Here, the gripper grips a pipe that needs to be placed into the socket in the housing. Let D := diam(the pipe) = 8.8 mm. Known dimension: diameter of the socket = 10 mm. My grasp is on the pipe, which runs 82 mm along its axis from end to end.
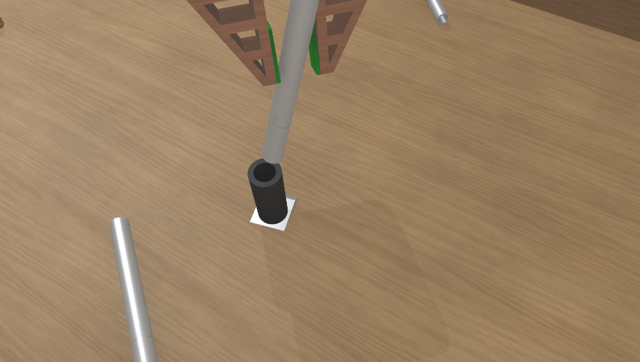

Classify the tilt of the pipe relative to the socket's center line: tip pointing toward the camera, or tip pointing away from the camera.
toward
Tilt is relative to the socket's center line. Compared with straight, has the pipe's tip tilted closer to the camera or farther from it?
Closer to the camera.
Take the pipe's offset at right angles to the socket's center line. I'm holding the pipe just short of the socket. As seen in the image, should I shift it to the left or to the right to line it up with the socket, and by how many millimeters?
To the left, 5 mm
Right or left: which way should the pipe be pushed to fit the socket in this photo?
It should be pushed to the left.
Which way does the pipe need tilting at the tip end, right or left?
Right
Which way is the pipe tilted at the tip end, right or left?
Left
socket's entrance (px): [264, 172]
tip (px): [272, 155]
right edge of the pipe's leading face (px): [282, 155]
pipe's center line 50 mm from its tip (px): [293, 55]
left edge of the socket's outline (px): [253, 174]
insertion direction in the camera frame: [0.01, 0.52, 0.85]
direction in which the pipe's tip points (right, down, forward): [-0.22, 0.65, 0.73]
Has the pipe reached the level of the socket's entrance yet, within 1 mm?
no
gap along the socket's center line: 11 mm
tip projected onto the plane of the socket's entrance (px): [275, 170]
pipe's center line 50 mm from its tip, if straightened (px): [257, 69]
